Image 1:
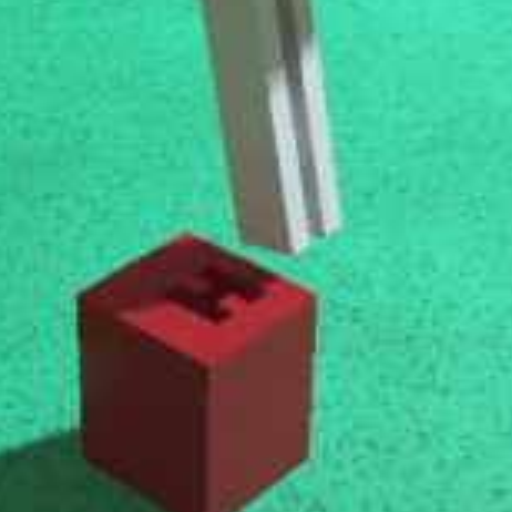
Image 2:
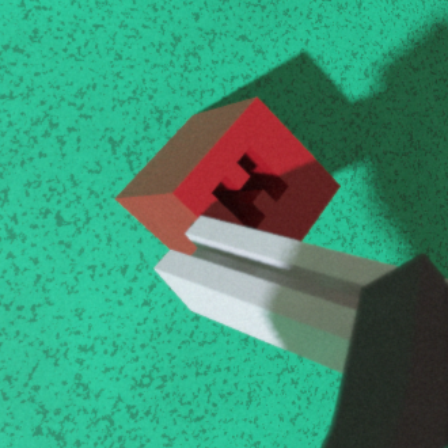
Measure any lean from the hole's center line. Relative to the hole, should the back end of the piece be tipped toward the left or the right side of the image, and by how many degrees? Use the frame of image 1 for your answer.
Toward the right side, 9.9 degrees
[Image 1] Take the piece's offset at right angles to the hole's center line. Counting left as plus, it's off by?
-14 mm
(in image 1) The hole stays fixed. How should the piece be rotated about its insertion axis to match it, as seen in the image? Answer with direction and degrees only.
counterclockwise 2.6 degrees
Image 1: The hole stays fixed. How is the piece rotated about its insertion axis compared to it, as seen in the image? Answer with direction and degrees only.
clockwise 2.6 degrees
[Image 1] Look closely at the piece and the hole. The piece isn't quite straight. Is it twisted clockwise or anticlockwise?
clockwise
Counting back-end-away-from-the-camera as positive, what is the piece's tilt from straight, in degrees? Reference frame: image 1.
8.7 degrees
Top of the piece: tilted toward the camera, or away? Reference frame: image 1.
Away
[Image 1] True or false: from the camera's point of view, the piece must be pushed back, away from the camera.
False
